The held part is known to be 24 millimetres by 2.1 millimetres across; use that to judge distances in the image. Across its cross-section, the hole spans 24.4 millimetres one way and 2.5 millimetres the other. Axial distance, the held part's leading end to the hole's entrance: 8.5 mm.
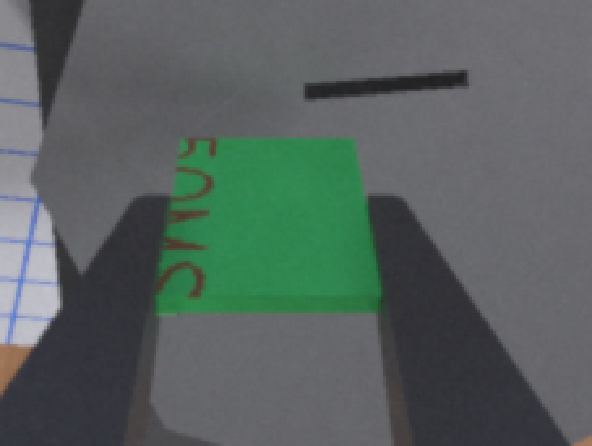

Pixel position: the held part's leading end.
(267, 144)
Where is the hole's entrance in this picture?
(386, 85)
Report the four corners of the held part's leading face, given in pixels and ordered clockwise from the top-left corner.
(181, 137), (354, 137), (354, 150), (181, 151)
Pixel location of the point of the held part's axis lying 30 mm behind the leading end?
(268, 293)
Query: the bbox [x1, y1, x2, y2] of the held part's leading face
[181, 137, 354, 151]
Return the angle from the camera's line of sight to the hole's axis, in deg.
21.4 deg
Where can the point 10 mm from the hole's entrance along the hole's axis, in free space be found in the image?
(395, 111)
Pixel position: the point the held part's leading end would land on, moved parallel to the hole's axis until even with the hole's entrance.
(267, 119)
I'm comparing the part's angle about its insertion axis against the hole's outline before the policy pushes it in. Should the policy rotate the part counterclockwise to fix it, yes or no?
Yes.
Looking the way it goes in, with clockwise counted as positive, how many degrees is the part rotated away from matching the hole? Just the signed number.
+4.9
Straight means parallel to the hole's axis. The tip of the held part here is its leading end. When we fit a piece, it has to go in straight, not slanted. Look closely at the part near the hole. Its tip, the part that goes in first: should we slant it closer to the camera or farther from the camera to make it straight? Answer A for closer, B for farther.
B
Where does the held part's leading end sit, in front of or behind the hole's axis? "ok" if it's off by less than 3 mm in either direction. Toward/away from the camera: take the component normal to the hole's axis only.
ok
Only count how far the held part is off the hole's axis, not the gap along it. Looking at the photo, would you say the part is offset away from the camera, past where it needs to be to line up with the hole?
Yes
